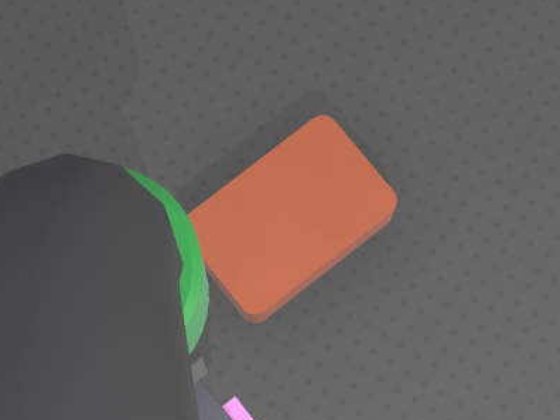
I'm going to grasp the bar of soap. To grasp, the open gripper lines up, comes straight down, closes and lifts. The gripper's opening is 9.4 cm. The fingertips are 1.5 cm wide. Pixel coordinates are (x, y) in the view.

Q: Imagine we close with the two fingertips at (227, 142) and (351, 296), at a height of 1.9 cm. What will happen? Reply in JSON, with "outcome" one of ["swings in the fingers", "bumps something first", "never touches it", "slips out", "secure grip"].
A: {"outcome": "secure grip"}
